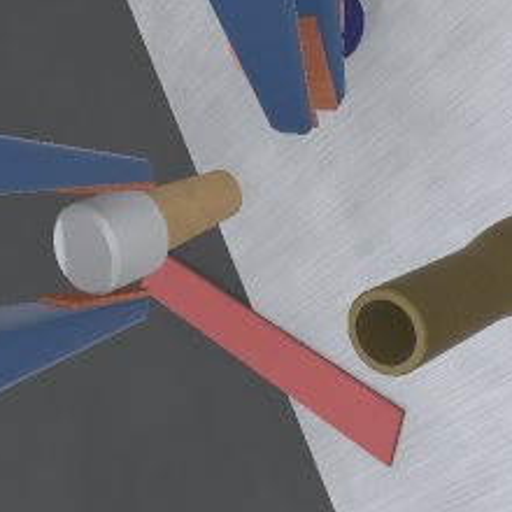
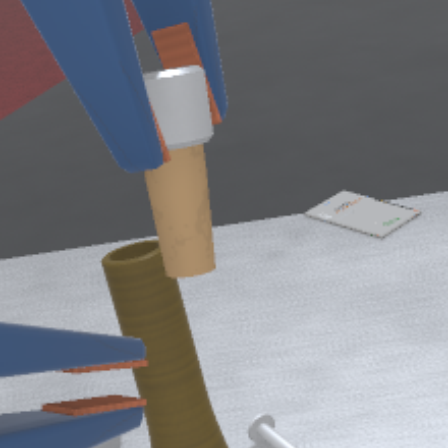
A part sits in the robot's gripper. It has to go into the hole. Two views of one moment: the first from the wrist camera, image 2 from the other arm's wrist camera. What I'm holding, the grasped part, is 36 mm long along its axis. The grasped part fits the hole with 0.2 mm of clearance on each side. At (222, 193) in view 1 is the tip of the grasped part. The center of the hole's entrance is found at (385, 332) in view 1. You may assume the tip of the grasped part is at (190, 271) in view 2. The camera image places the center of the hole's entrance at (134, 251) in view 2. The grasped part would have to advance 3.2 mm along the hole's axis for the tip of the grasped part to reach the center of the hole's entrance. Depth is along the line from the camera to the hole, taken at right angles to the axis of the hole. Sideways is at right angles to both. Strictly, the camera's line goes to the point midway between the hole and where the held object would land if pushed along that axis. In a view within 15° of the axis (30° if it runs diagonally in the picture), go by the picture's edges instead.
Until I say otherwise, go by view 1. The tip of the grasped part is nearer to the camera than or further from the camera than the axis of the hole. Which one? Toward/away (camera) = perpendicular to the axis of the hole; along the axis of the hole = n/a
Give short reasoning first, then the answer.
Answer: View 1: leading end at (222, 193), hole at (385, 332)
View 2: leading end at (190, 271), hole at (134, 251)
Let g be the gap along the axis, d the offset away from view 1's camera, and s the offset downward in view 1
s ≈ -32.2 mm
In view 1 it looks 14.2 mm out along the axis: 0.54 g + 0.83 d + 0.13 s = 14.2
In view 2 it looks -6.2 mm out along the axis: 0.97 g - 0.08 d + 0.24 s = -6.2
Solving: g = 3.2 mm, d = 20.1 mm
So: further
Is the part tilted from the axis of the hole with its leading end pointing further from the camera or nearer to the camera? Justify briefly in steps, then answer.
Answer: Leading end at (222, 193)
30 mm back along its center line: (109, 240)
If it were straight, that would be at (113, 220)
The difference has a component of 10.4 px further from the camera
At about 4.38 px/mm, that's 10.4 / 4.38 = 2.4 mm
Its rear end leans asin(2.4 / 30) = 5° that way, so its leading end points nearer to the camera
So: nearer
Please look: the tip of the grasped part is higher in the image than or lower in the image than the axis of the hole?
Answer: higher
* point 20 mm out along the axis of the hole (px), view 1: (322, 364)
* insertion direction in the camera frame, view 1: [0.65, -0.06, 0.75]
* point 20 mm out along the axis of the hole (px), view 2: (109, 164)
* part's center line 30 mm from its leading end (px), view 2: (165, 107)
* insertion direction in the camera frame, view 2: [0.26, 0.94, 0.23]
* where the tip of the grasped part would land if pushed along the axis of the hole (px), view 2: (195, 287)
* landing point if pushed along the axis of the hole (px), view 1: (233, 190)
